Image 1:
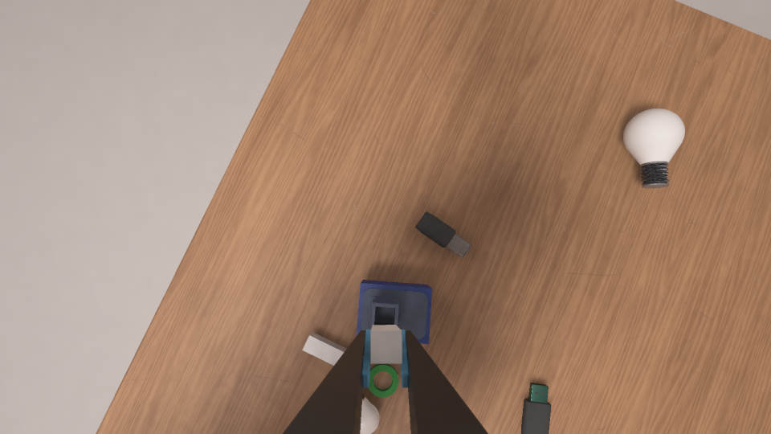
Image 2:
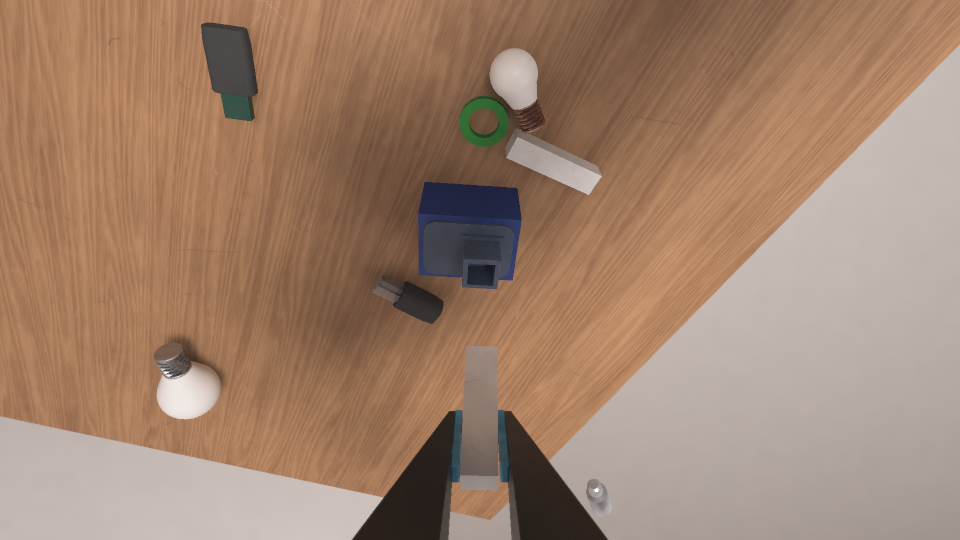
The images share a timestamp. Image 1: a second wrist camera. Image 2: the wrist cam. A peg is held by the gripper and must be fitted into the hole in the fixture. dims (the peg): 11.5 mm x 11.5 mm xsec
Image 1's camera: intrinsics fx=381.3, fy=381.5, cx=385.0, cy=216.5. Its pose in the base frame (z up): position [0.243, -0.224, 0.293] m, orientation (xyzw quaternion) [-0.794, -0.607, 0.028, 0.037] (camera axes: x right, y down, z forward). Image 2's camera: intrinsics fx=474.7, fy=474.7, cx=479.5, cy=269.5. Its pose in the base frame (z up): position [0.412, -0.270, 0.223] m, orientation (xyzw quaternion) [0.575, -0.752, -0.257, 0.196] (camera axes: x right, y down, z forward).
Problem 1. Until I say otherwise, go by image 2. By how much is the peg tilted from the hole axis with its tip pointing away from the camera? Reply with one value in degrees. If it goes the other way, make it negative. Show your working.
If it were straight, the peg would be seen about 48° from end-on
It's seen about 56° from end-on
Its tail end leans 56 - 48 = 8° further from the camera, so its tip points nearer to the camera
Final answer: -8

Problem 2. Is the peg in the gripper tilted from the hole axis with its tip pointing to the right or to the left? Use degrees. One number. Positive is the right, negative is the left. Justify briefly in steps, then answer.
Tip at (481, 355)
30 mm back along its center line: (480, 431)
If it were straight, that would be at (481, 424)
The difference has a component of 1.8 px to the left
At about 3.05 px/mm, that's 1.8 / 3.05 = 0.6 mm
Its tail end leans asin(0.6 / 30) = 1° that way, so its tip points to the right
Final answer: 1
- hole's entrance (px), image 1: (384, 317)
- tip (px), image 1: (384, 337)
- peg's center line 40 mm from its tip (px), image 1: (385, 345)
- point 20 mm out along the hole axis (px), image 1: (384, 323)
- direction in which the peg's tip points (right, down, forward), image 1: [-0.02, 0.23, 0.97]
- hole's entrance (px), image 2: (481, 275)
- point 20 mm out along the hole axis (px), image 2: (481, 304)
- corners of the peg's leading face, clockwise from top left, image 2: (466, 345), (497, 346), (496, 363), (466, 363)
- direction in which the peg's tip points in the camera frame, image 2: [0.02, -0.71, 0.70]
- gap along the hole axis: 50.1 mm
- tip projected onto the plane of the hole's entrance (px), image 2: (481, 272)
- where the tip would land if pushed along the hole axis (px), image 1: (384, 319)
